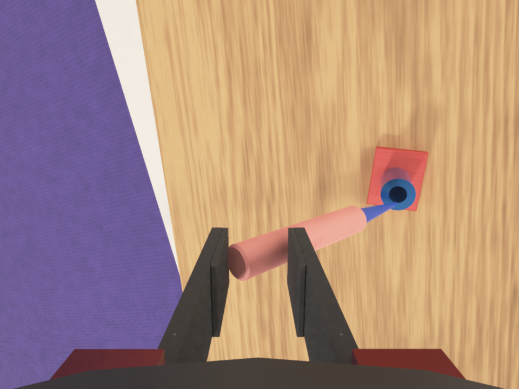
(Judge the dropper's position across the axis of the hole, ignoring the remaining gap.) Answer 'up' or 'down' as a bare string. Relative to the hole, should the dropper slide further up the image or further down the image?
up
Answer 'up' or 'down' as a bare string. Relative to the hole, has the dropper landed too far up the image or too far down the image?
down
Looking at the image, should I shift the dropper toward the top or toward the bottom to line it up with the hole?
Shift it toward the top of the image.
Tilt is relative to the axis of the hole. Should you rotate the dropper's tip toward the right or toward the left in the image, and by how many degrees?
Toward the left, 29°
